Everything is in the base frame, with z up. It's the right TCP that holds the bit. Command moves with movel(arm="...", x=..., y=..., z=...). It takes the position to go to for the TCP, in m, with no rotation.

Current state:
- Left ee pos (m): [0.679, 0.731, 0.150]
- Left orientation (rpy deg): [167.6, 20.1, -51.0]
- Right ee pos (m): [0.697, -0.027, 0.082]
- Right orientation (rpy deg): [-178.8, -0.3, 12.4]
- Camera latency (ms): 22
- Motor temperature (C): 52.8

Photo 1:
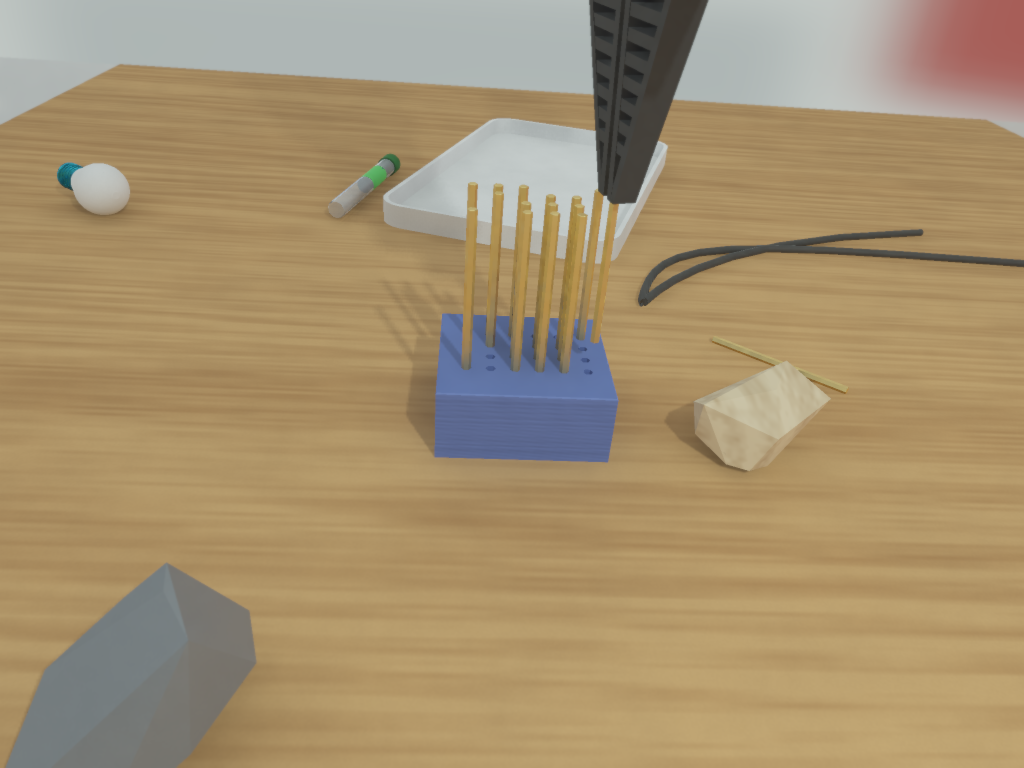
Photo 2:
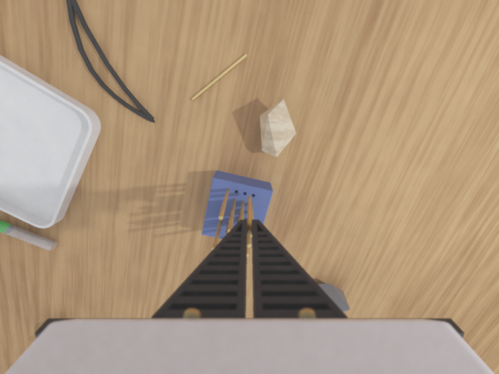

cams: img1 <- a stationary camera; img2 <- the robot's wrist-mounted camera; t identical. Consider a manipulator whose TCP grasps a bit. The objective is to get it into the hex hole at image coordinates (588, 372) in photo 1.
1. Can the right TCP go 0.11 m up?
movel(arm="right", x=0.697, y=-0.027, z=0.192)
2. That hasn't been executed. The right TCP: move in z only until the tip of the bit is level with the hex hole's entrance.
movel(arm="right", x=0.697, y=-0.027, z=0.073)
